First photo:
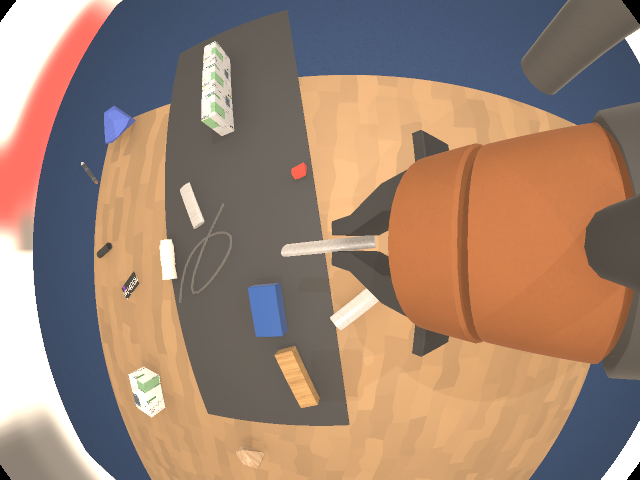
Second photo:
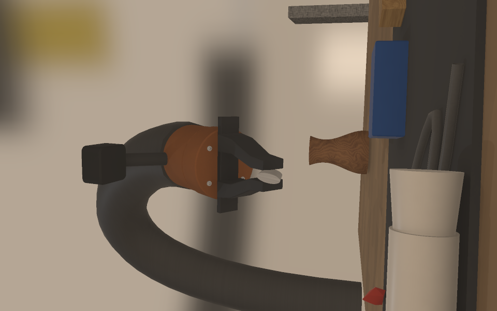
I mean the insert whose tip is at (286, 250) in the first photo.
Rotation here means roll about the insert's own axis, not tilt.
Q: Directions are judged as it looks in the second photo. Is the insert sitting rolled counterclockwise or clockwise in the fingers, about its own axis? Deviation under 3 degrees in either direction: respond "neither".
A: Clockwise
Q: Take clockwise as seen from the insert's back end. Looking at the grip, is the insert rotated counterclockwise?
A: Yes
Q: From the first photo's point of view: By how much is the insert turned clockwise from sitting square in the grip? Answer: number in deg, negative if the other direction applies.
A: -12
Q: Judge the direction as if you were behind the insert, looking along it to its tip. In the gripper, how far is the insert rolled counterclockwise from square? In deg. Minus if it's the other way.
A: 12
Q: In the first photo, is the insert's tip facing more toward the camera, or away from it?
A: Away
